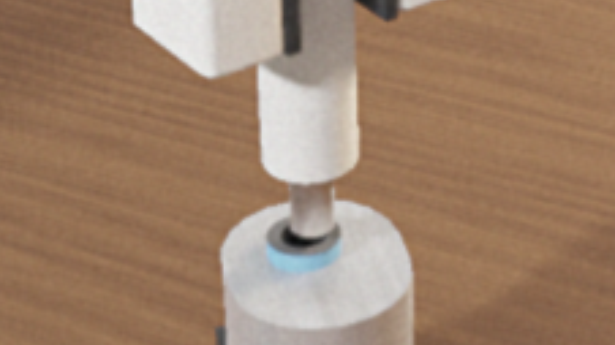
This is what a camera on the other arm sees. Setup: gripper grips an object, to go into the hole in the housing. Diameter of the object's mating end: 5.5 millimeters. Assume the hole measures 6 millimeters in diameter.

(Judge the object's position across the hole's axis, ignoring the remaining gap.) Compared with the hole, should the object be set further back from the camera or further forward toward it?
Further back

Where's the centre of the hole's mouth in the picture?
(303,234)

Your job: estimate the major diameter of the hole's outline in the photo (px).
48

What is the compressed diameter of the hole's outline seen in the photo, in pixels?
27

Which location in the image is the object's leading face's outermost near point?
(313,237)

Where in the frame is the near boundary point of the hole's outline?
(304,248)

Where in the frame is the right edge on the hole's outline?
(327,233)

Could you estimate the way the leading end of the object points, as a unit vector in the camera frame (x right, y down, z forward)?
[-0.08, 0.88, 0.47]

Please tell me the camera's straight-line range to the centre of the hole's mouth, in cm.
25.8 cm

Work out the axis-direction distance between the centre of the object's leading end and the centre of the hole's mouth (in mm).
2.3

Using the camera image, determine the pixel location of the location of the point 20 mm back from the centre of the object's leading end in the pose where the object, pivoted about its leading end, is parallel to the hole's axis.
(308,95)

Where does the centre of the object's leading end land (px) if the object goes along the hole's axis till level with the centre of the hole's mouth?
(313,244)
